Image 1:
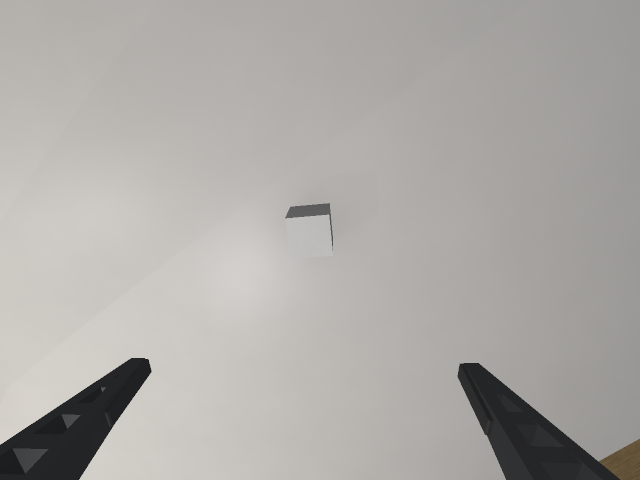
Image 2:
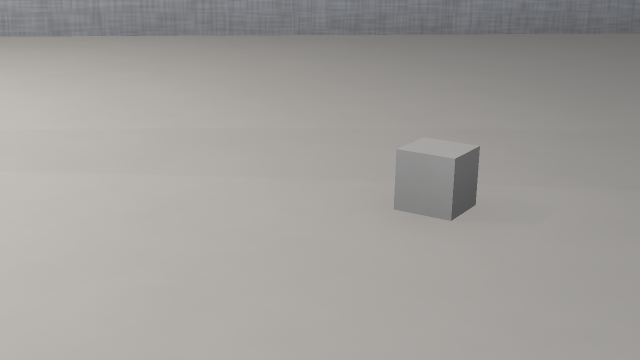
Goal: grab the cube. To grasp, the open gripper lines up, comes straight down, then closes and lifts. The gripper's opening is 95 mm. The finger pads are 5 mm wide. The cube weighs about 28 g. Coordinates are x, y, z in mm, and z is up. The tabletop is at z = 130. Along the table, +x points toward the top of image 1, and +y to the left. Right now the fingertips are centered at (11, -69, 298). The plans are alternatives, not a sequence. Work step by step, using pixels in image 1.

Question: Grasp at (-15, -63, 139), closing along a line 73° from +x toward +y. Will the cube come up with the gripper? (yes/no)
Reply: Open fingertips: (255, 229) and (368, 263)
Their height above the table: 9 mm
Way in: clear.
The fingers overlap it by 22 mm from their tips.
They meet a corner or a slope.
That's too steep for friction to hold.
Answer: no

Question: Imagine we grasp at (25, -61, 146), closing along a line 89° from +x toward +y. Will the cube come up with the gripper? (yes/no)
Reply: Open fingertips: (245, 198) and (374, 202)
Their height above the table: 16 mm
Way in: clear.
Between the pads: nothing. They close 3 mm to the side of it.
Answer: no

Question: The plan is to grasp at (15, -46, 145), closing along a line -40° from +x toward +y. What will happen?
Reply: Open fingertips: (253, 256) and (331, 163)
Their height above the table: 15 mm
Way in: clear.
The fingers overlap it by 16 mm from their tips.
They meet a corner or a slope.
That's too steep for friction to hold.
Answer: It slips out as the fingers close.

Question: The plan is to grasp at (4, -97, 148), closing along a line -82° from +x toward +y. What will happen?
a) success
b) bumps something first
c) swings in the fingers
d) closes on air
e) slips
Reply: Open fingertips: (295, 236) and (422, 220)
Their height above the table: 18 mm
Way in: a finger hits the cube at (291, 239).
Answer: b

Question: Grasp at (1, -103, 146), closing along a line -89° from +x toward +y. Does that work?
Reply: Open fingertips: (302, 232) and (428, 231)
Their height above the table: 16 mm
Way in: a finger hits the cube at (298, 236).
Answer: No.
